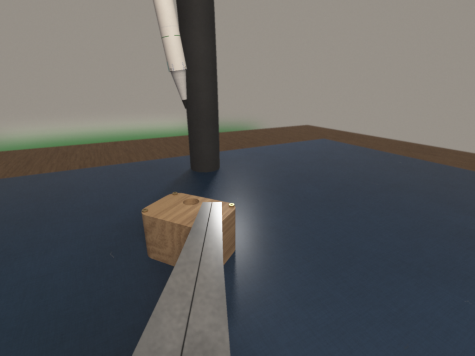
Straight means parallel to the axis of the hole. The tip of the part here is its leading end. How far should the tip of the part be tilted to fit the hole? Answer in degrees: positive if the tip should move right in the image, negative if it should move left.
-8.5°
